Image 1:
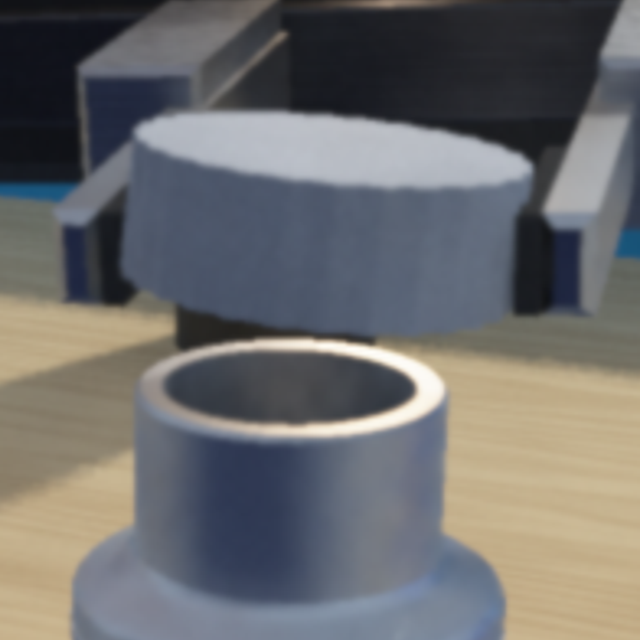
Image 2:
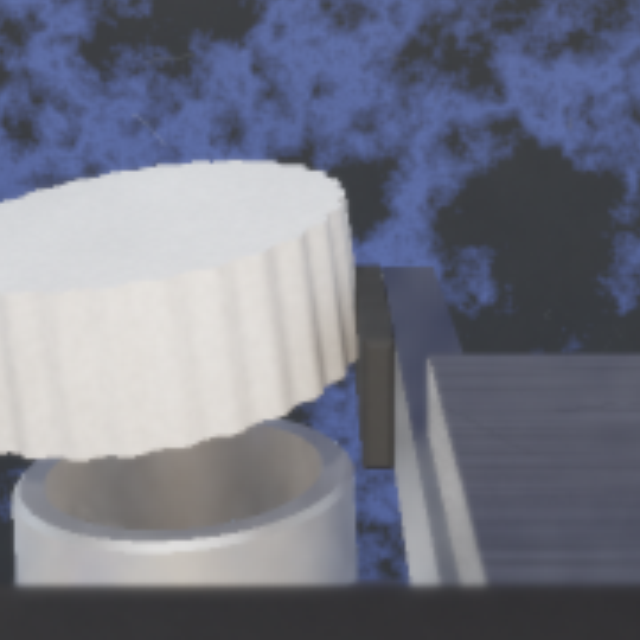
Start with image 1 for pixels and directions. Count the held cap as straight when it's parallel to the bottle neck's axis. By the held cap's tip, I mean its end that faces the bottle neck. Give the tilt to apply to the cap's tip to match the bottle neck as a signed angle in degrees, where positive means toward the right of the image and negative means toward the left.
+5°
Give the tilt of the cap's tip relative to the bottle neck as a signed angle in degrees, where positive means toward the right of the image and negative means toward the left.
-5°
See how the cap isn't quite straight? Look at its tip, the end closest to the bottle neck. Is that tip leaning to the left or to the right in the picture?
Left
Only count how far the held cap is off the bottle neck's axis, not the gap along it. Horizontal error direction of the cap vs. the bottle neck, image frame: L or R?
R
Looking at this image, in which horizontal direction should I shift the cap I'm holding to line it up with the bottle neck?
To the left.
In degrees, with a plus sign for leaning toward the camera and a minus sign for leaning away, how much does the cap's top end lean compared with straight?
-3°
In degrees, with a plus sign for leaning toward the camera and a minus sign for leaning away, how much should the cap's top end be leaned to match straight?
+3°
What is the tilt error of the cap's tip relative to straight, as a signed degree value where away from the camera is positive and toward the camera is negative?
-3°
